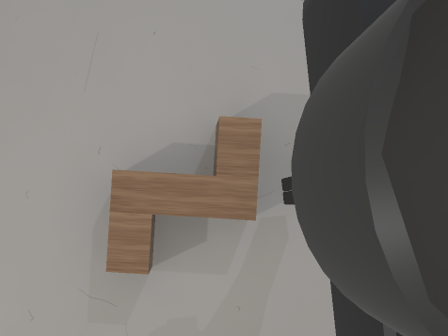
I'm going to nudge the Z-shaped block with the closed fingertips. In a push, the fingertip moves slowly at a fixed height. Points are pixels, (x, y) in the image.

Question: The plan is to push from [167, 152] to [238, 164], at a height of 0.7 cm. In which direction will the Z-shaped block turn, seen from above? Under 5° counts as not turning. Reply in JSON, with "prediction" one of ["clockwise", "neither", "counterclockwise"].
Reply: {"prediction": "clockwise"}
